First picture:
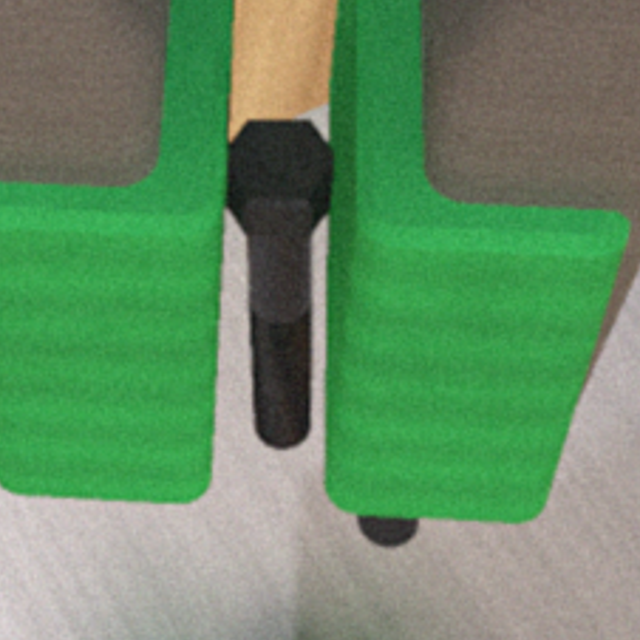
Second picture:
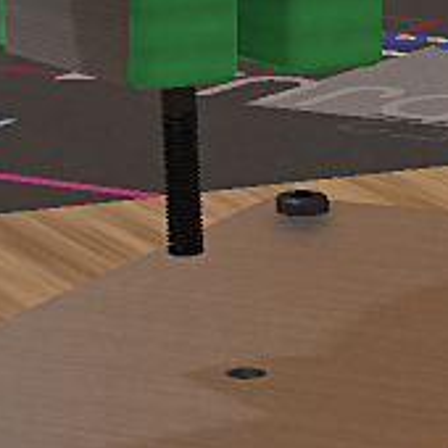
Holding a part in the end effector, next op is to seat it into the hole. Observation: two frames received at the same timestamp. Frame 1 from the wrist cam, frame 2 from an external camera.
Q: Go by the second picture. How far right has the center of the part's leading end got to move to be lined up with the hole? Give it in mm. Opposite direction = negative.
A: 4.6
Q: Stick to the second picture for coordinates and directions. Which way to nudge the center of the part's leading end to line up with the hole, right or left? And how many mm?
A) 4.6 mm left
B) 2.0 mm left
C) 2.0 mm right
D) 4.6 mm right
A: D
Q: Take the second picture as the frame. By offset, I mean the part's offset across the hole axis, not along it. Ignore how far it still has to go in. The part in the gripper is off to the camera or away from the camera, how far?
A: To the camera, 3.8 mm.
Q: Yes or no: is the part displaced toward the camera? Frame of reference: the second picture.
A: Yes
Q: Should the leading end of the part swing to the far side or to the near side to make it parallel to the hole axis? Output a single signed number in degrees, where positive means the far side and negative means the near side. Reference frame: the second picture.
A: -1
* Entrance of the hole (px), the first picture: (388, 519)
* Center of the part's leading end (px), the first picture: (282, 425)
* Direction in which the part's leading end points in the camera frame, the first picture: [0.07, 0.62, 0.78]
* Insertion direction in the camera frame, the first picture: [0.04, 0.62, 0.79]
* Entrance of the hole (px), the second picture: (245, 373)
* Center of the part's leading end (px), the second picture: (185, 252)
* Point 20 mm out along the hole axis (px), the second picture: (241, 130)
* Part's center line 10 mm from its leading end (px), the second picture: (179, 129)
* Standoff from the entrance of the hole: 11.0 mm
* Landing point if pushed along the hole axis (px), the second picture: (188, 386)
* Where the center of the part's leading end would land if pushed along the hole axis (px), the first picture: (277, 527)
